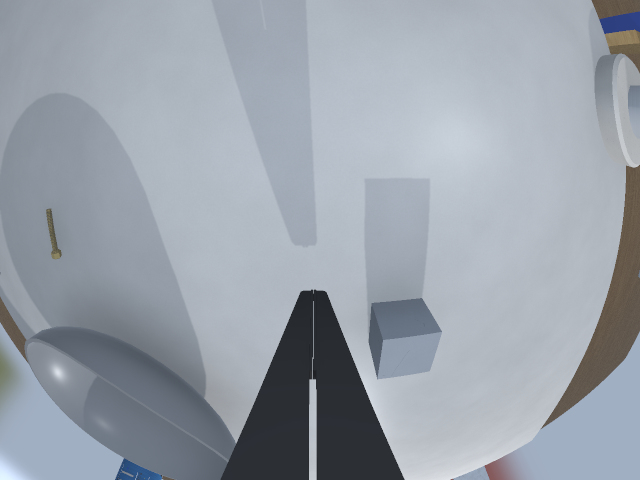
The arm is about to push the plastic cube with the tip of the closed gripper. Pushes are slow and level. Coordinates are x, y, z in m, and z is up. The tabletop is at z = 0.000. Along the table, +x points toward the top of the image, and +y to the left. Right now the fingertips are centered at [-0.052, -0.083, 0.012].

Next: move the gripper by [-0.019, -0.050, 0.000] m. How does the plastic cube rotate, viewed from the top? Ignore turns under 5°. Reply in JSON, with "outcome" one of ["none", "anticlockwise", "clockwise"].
{"outcome": "clockwise"}

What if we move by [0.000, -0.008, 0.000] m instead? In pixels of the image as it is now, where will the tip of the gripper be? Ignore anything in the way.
[331, 295]

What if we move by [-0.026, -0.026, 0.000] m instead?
[363, 335]
